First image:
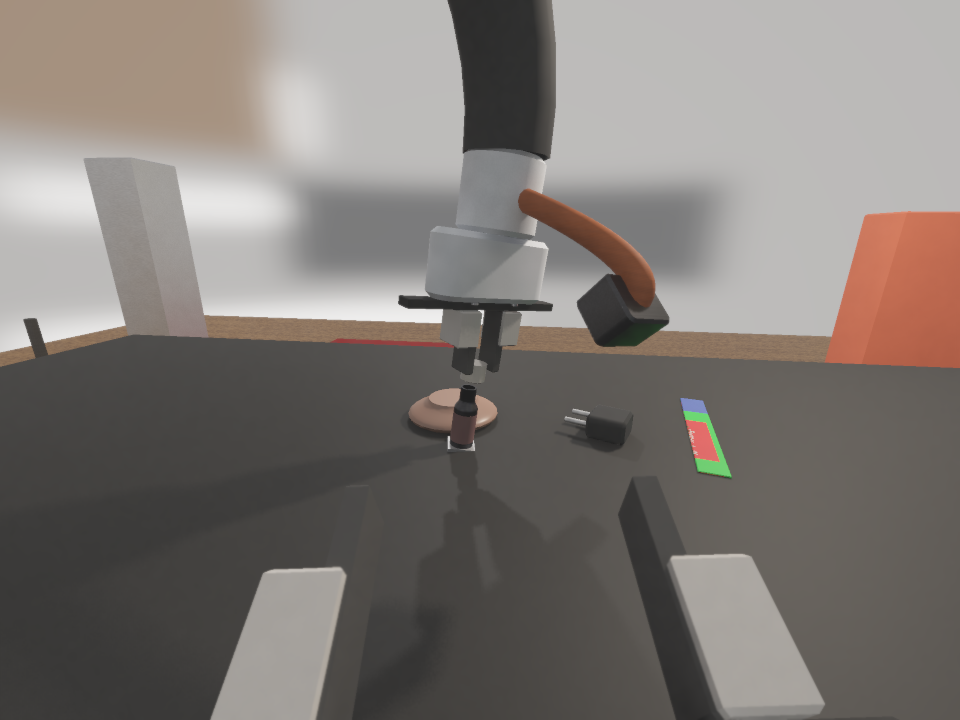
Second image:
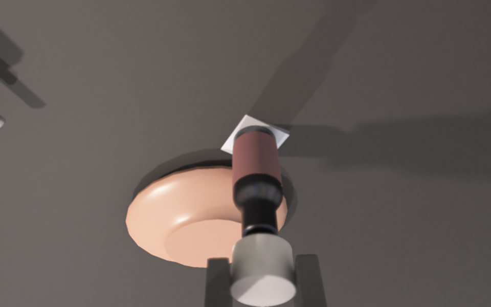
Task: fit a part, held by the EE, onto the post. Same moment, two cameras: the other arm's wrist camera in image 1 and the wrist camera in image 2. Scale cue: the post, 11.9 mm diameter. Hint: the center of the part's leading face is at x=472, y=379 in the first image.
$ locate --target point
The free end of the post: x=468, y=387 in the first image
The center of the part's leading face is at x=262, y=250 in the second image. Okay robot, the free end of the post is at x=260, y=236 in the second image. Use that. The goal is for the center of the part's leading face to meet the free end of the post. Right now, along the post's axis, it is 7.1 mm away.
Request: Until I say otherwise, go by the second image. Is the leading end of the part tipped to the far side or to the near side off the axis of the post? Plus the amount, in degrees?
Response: Near side, 0.4 degrees
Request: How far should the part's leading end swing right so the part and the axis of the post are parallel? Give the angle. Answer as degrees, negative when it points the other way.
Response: -2.2
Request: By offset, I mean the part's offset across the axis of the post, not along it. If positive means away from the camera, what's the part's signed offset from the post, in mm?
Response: -2.9 mm
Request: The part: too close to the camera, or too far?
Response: Too close
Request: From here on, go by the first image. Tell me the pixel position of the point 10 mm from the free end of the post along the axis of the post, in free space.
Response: x=470, y=374
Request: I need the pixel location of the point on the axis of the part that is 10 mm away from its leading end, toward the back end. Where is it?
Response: x=474, y=366
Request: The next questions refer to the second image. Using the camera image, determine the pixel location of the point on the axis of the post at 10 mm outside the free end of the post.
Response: x=261, y=264
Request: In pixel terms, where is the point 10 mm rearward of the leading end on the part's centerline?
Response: x=262, y=281
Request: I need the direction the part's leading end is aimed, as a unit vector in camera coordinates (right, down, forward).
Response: [0.02, -0.68, 0.73]
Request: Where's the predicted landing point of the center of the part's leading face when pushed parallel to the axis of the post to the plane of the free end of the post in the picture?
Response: x=260, y=230
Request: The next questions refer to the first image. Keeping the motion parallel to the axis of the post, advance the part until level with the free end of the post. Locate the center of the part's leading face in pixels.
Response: x=471, y=388
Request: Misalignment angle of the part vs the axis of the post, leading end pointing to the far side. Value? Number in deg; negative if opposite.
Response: -1.7
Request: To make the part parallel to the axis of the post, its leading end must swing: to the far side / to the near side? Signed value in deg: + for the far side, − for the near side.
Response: +1.7
